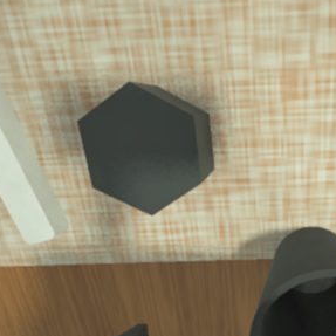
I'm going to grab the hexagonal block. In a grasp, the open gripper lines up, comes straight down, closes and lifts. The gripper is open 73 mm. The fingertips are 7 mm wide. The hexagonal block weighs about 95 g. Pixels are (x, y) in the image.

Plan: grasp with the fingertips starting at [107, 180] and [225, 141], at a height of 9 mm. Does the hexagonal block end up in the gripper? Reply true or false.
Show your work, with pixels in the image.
Way in: clear.
The fingers overlap it by 32 mm from their tips.
Width at the pads: 57 mm
Once gripped, the pads press on it about 5° from head-on.
Weight: about 95 g
Center of mass: [154, 148], 9 mm horizontally from the middle of where it's gripped
The pads can hold that.
Answer: true
